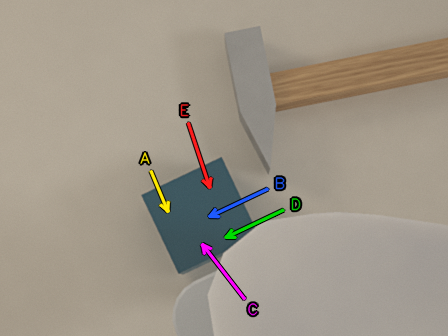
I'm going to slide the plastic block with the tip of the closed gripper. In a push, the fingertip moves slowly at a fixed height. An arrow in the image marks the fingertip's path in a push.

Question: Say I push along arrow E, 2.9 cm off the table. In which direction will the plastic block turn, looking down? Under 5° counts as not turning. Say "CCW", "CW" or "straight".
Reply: CW
